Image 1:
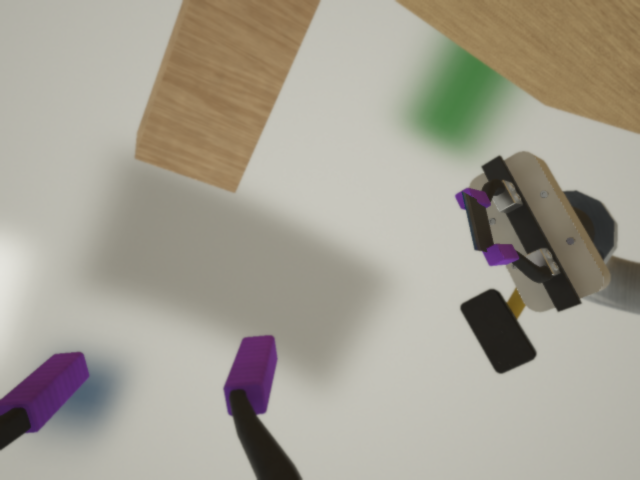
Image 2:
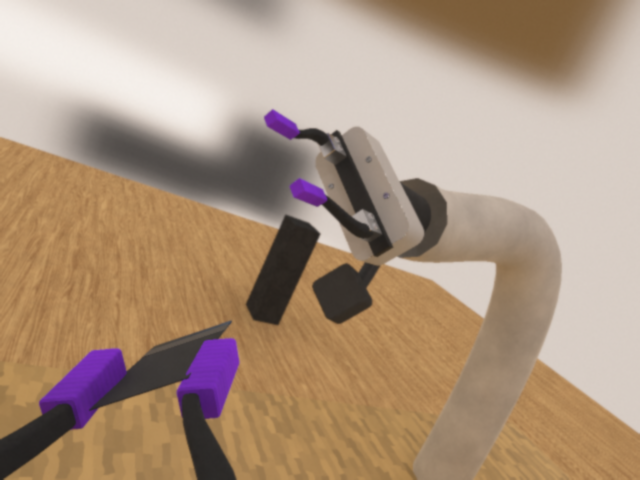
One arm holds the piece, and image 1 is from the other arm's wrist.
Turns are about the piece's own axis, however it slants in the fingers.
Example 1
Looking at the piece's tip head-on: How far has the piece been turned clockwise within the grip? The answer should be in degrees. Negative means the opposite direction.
14

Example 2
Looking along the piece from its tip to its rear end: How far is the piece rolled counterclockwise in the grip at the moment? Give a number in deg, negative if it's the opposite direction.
-14

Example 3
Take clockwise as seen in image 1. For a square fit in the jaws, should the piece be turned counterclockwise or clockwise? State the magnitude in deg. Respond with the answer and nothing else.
14 degrees counterclockwise
